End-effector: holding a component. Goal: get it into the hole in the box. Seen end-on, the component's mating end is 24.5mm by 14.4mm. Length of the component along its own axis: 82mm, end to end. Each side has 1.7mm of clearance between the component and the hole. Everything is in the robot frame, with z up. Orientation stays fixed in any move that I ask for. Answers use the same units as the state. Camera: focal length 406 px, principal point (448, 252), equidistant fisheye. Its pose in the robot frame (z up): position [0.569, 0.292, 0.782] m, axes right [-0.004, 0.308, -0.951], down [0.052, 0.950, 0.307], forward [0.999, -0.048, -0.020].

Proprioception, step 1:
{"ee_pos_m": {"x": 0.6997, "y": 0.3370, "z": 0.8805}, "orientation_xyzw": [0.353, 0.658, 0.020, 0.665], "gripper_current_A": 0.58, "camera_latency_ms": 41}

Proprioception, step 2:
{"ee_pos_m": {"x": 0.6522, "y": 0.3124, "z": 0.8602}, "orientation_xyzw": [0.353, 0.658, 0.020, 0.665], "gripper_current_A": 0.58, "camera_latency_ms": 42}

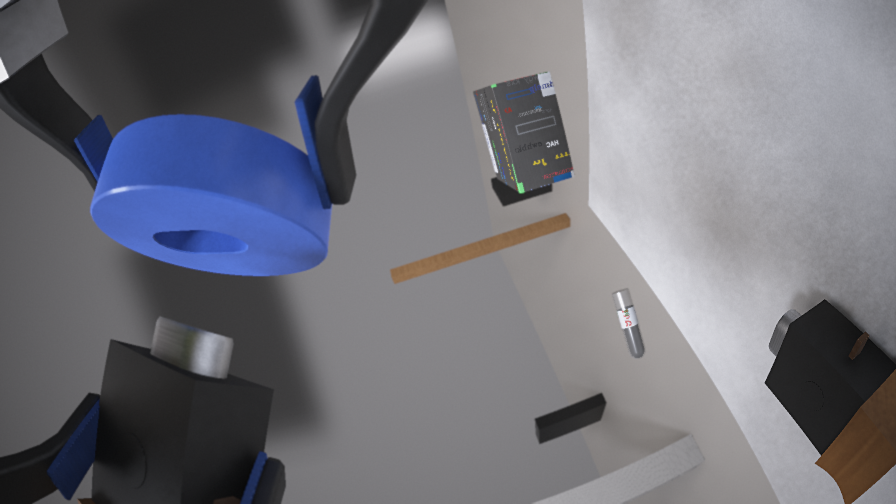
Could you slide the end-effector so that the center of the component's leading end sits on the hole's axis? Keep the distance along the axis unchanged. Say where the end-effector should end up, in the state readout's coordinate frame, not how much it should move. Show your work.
Now at {"x": 0.6522, "y": 0.3124, "z": 0.8602}
Move by {"x": -0.0013, "y": -0.0008, "z": 0.0014}
x: 0.6522 - 0.0013 = 0.6509
y: 0.3124 - 0.0008 = 0.3116
z: 0.8602 + 0.0014 = 0.8616
Answer: {"x": 0.6509, "y": 0.3116, "z": 0.8616}
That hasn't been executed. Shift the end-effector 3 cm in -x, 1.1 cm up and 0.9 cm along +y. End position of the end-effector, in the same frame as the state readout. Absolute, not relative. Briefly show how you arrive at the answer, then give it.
Now at {"x": 0.6522, "y": 0.3124, "z": 0.8602}
Move by {"x": -0.0300, "y": 0.0090, "z": 0.0110}
x: 0.6522 - 0.0300 = 0.6222
y: 0.3124 + 0.0090 = 0.3214
z: 0.8602 + 0.0110 = 0.8712
Answer: {"x": 0.6222, "y": 0.3214, "z": 0.8712}
